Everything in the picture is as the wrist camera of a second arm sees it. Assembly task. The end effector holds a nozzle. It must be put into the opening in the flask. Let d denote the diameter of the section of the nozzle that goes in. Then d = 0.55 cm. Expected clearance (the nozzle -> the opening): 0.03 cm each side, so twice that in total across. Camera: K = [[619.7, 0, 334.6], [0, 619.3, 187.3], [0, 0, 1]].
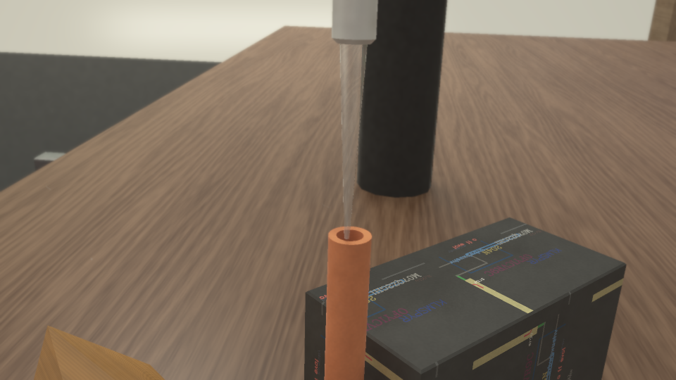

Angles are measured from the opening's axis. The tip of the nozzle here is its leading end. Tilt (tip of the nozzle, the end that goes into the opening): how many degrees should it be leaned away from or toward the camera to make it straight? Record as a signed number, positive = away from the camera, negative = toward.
4°

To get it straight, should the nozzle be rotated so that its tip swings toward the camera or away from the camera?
Away from the camera

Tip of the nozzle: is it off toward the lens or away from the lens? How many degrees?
Toward the lens, 4°

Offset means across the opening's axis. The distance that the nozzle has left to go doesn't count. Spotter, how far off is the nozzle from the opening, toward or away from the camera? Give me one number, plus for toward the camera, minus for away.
+3.1 mm

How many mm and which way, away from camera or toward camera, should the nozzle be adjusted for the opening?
3.1 mm away from the camera.

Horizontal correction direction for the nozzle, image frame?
right

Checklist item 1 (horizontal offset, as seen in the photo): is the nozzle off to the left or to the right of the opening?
Left
